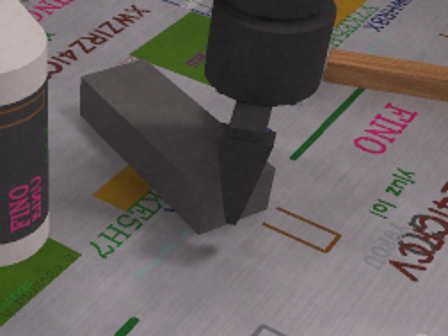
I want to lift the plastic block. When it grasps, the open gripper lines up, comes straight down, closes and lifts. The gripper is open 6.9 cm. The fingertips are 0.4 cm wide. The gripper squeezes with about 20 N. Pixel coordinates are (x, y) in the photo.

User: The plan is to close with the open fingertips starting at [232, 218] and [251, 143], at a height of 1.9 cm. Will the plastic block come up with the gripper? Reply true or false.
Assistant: false
